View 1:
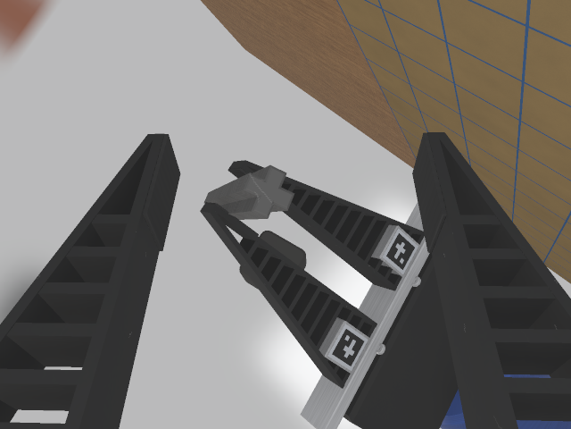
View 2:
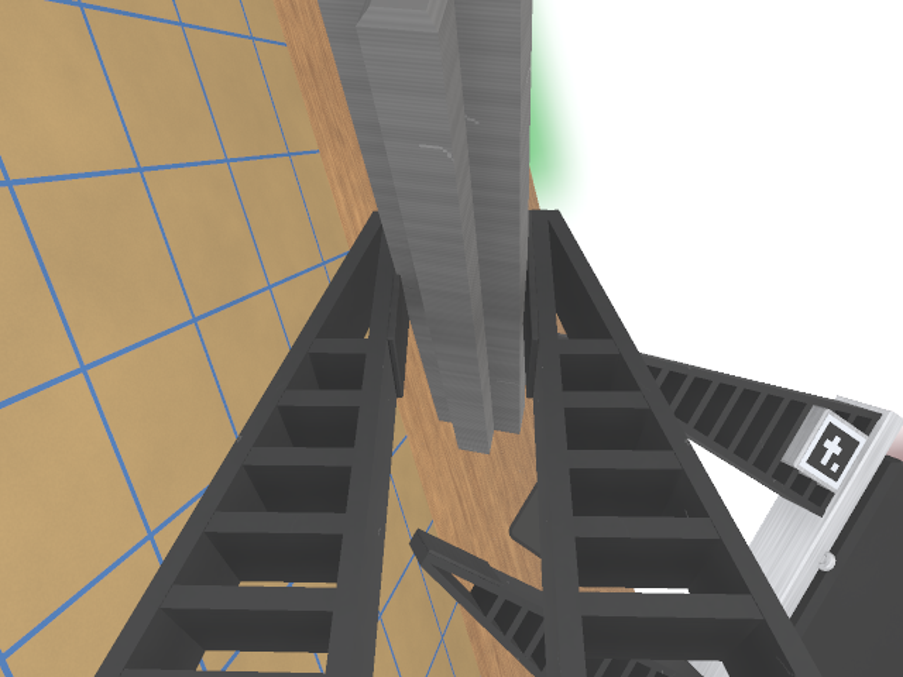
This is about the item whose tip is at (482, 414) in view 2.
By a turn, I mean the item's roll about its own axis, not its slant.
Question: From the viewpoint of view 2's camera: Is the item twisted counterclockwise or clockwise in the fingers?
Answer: clockwise

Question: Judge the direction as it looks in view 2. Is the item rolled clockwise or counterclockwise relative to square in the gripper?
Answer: clockwise

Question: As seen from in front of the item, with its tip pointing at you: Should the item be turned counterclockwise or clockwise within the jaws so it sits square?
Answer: clockwise

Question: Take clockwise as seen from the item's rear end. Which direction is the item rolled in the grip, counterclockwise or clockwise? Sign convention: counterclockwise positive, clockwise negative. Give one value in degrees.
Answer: -10.7
